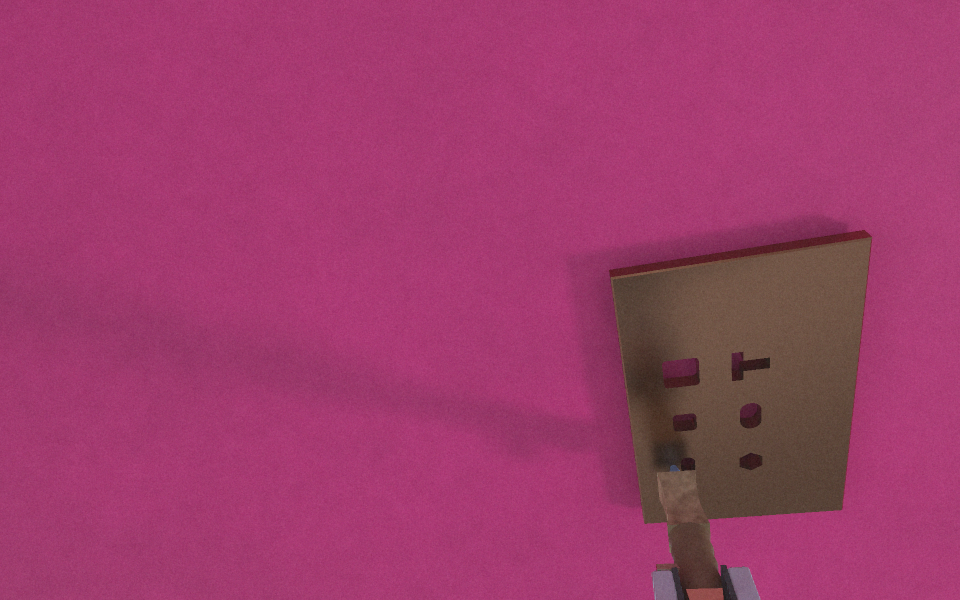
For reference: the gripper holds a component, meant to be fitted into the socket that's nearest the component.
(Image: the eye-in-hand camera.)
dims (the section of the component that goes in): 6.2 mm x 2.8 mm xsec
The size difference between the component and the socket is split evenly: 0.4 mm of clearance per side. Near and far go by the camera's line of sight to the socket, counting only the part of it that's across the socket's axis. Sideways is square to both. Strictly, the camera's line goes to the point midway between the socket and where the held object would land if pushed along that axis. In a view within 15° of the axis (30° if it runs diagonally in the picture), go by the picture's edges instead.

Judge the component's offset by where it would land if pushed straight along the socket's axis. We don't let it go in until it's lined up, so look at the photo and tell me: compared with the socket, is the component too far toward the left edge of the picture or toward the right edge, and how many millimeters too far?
Toward the left edge, 3.9 mm
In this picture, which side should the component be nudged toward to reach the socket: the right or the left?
It should be nudged toward the right.
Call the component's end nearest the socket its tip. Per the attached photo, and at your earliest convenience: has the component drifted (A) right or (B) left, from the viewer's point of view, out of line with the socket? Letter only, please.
B
